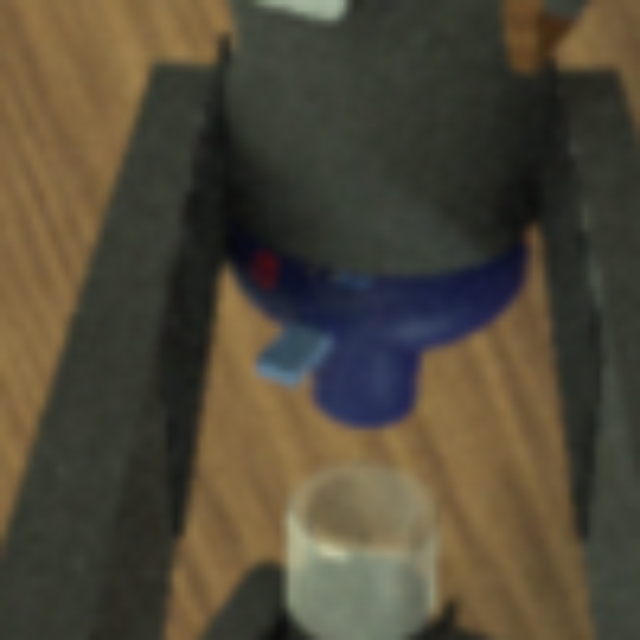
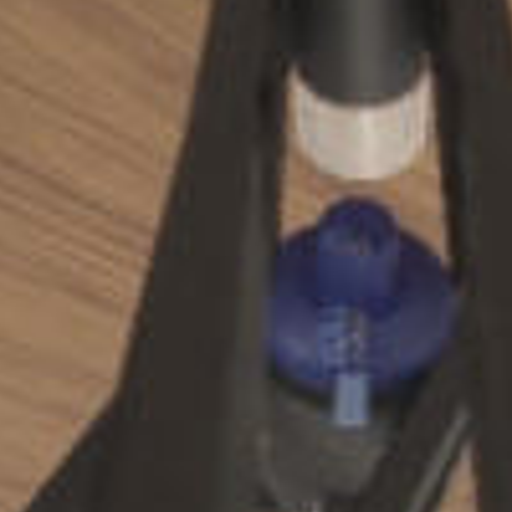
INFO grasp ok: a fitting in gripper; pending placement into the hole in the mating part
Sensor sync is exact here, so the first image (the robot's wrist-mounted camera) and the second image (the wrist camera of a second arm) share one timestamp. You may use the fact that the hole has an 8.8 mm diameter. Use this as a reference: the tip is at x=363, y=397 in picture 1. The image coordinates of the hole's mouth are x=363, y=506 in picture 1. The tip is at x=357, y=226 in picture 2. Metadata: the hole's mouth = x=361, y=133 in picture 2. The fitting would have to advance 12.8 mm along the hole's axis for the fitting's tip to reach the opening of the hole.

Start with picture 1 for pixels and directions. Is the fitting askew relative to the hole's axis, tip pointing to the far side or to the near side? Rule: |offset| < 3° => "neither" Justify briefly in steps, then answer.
If it were straight, the fitting would be seen about 52° from end-on
It's seen about 52° from end-on
Its tail end leans 52 - 52 = 0°
=> neither
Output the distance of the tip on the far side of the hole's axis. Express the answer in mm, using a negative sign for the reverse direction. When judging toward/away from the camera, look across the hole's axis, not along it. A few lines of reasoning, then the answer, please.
Picture 1: tip at x=363, y=397, hole at x=363, y=506
Picture 2: tip at x=357, y=226, hole at x=361, y=133
Let g be the gap along the axis, d the offset away from picture 1's camera, and s the offset to the right in picture 1
s ≈ -0.2 mm
In picture 1 it looks 8.5 mm out along the axis: 0.75 g + 0.66 d = 8.5
In picture 2 it looks 9.6 mm out along the axis: 0.66 g - 0.68 d - 0.32 s = 9.6
Solving: g = 12.8 mm, d = -1.6 mm
=> -1.6
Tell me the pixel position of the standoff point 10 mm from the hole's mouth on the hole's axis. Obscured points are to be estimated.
x=366, y=411
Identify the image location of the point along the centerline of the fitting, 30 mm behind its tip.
x=391, y=52
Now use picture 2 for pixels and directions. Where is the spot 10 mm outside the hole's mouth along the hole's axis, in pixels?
x=362, y=197
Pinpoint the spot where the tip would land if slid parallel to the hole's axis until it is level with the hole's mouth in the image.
x=356, y=146
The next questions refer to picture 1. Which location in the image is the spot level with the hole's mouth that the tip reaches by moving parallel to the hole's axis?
x=359, y=520
